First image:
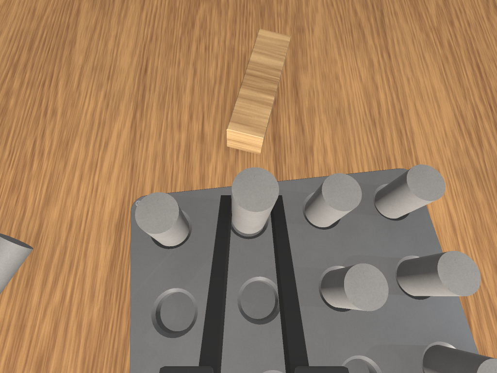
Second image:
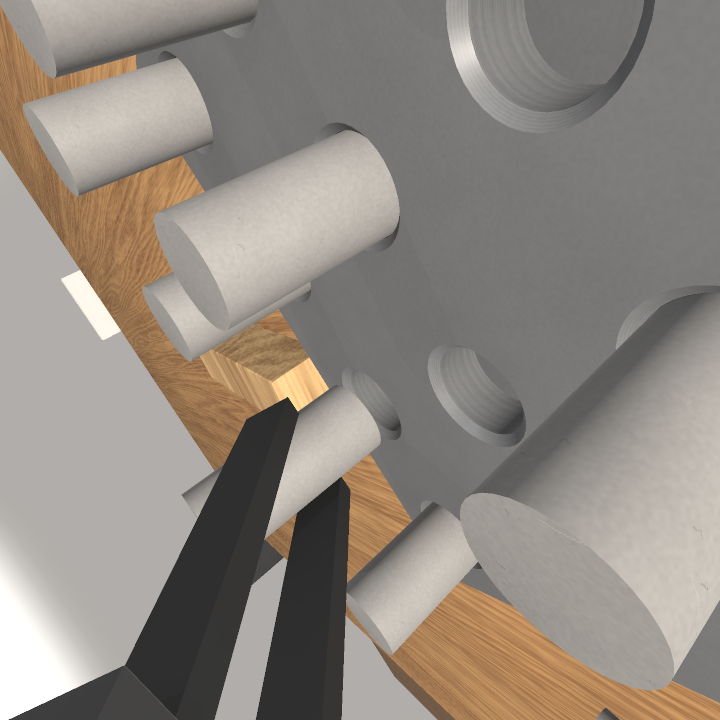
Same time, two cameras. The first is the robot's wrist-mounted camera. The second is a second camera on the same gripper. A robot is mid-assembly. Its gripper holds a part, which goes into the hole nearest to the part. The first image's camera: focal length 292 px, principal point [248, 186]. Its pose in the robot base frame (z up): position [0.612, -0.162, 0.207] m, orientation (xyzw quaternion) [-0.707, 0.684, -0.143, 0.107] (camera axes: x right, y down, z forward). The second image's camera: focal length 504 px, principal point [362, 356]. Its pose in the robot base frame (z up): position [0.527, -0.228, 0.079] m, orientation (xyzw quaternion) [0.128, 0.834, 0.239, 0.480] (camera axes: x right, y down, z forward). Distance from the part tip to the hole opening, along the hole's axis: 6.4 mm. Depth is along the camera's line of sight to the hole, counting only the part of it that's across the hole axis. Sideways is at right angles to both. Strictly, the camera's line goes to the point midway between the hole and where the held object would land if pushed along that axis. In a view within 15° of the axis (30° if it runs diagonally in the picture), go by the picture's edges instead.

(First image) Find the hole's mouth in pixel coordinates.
[248, 218]

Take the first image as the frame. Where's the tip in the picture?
[249, 216]

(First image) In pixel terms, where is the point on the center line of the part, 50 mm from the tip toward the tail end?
[255, 190]

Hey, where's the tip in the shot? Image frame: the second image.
[355, 416]

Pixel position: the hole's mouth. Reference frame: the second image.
[370, 404]

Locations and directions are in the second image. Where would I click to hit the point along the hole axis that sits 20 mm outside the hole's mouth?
[320, 442]

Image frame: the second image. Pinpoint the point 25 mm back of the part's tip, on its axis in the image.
[289, 466]

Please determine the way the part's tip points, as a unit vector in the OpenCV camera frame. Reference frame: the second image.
[0.74, -0.52, 0.43]

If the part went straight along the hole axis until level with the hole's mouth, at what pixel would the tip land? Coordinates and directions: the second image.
[370, 404]

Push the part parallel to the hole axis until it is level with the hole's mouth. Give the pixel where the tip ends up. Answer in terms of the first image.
[248, 218]

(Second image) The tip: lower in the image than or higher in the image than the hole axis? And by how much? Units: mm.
Lower, 0.1 mm
